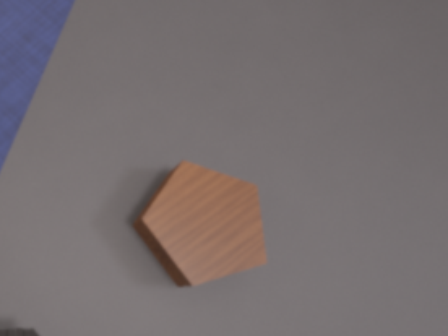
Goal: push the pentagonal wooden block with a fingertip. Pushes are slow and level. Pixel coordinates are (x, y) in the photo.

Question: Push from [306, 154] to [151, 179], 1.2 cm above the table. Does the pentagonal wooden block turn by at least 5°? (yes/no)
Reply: yes
